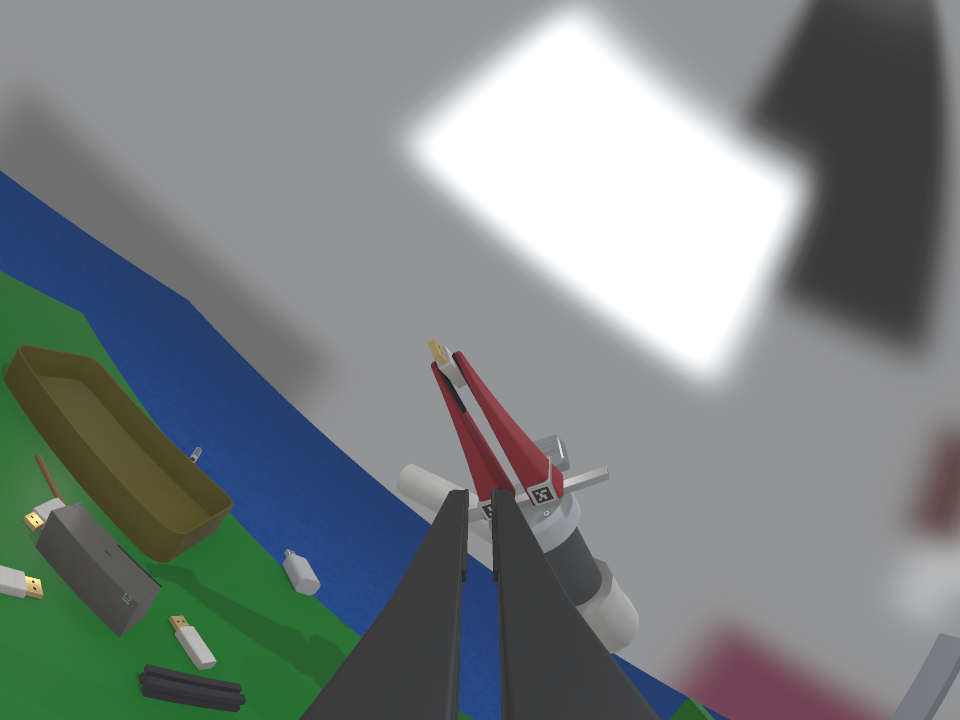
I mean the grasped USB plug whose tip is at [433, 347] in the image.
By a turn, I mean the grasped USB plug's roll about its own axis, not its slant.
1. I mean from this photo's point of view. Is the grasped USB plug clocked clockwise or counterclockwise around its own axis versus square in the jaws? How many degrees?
Counterclockwise, 11°
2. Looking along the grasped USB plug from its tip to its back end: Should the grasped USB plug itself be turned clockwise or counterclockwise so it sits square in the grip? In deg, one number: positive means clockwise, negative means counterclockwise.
11
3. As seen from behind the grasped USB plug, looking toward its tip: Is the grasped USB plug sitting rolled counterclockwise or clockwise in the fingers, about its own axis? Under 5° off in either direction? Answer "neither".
Clockwise
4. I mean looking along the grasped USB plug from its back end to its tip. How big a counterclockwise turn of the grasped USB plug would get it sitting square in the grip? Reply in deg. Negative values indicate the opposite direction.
11
